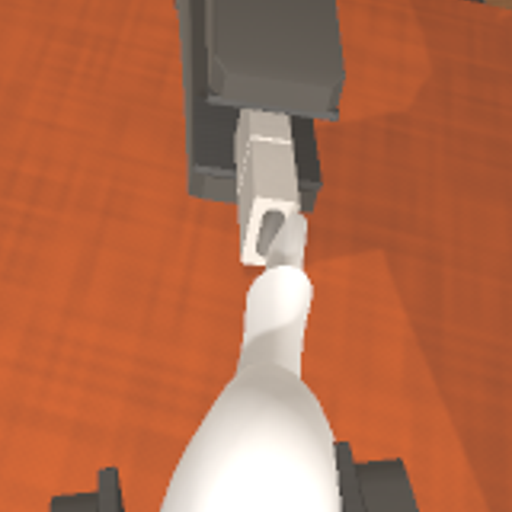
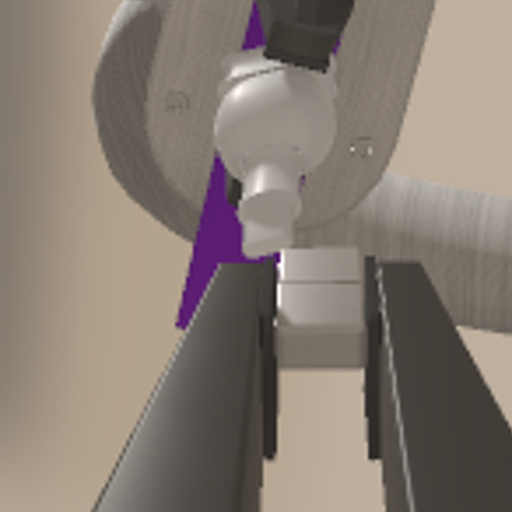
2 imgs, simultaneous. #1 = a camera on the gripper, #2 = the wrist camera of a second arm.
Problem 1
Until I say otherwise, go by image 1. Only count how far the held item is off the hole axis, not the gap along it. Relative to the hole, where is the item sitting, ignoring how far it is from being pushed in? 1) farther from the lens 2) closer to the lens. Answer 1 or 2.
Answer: 2
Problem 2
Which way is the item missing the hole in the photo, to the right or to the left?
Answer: It's missing it to the right.
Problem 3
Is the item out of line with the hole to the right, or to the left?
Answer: right
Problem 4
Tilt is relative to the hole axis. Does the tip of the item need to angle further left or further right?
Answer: Further left
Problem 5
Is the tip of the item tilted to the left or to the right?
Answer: The tip is tilted to the right.
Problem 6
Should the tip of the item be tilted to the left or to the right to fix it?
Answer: The tip should be tilted to the left.
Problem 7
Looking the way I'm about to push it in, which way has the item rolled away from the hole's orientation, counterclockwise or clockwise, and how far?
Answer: Clockwise, 14.8°.
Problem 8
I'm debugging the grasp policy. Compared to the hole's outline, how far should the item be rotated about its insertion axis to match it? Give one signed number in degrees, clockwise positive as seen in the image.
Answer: -14.8°
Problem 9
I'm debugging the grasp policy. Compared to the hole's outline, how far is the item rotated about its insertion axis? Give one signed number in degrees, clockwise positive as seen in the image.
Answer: 14.8°
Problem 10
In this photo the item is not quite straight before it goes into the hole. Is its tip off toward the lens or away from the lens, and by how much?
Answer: Away from the lens, 2.3°
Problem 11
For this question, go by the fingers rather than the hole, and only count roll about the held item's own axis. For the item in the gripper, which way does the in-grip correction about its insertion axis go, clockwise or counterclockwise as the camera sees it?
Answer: counterclockwise
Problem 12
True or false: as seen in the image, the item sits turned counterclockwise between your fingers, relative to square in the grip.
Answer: False
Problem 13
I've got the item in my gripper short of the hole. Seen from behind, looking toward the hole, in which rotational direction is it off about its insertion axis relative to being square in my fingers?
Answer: Clockwise
